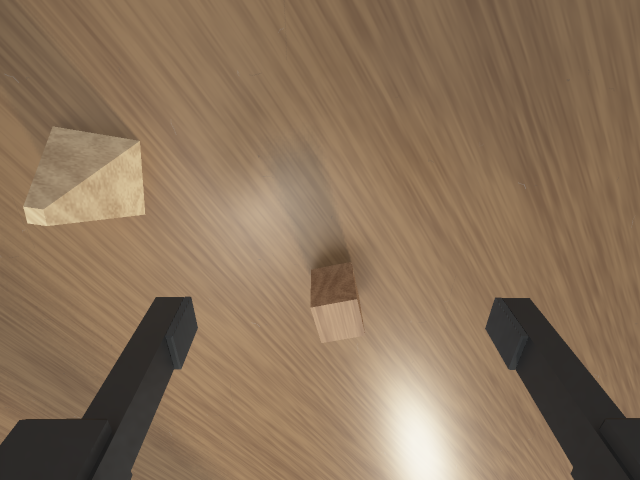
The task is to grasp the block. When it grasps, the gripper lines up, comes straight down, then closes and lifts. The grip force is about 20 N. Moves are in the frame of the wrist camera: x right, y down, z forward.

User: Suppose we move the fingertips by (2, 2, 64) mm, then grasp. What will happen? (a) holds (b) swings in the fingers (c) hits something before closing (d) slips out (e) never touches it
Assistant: a
